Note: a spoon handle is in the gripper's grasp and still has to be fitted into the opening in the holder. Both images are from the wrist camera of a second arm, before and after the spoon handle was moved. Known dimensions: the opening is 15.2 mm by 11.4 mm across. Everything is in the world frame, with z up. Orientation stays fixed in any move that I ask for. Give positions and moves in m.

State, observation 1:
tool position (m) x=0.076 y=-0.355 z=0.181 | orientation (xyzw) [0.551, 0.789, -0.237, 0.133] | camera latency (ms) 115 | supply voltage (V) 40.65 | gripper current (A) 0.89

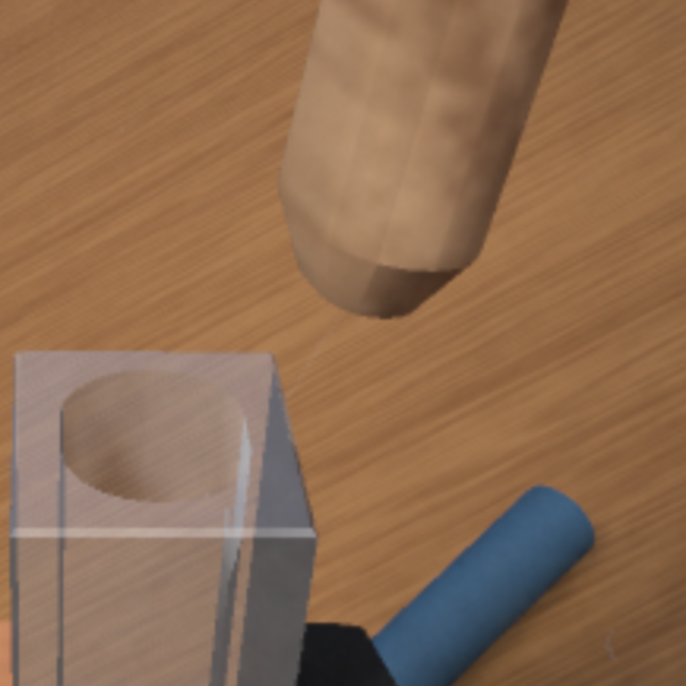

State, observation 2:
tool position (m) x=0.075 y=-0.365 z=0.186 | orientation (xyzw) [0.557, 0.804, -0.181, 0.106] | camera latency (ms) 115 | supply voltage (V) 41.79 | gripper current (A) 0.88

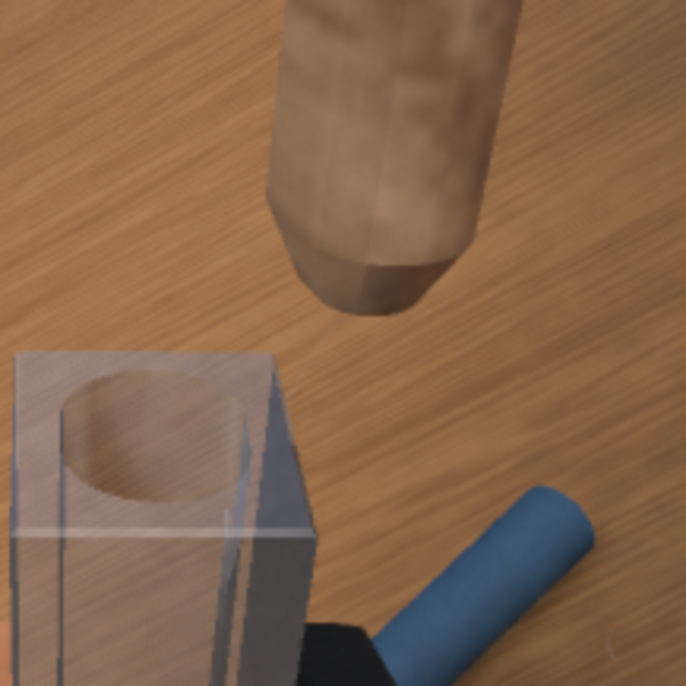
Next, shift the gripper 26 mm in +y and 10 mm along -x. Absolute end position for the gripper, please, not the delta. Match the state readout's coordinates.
x=0.065 y=-0.339 z=0.186
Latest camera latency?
115 ms
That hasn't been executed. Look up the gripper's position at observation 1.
x=0.076 y=-0.355 z=0.181
